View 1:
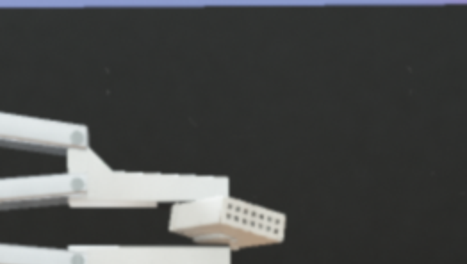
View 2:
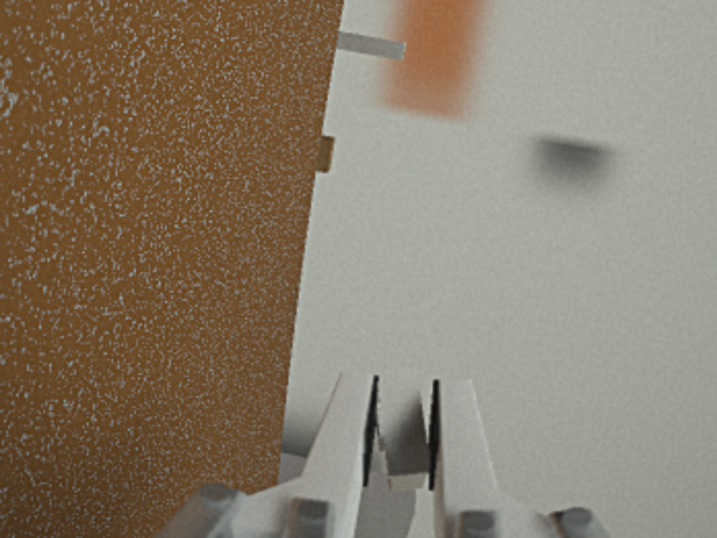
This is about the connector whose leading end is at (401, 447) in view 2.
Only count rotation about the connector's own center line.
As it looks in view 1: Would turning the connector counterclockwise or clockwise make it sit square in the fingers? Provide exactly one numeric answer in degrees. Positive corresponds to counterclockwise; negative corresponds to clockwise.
11
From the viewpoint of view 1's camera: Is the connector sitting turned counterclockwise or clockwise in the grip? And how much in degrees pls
clockwise, 11°
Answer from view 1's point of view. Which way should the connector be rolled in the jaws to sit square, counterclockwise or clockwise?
counterclockwise
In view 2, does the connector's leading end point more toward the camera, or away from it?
away
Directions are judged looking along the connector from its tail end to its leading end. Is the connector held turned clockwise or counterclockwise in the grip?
counterclockwise
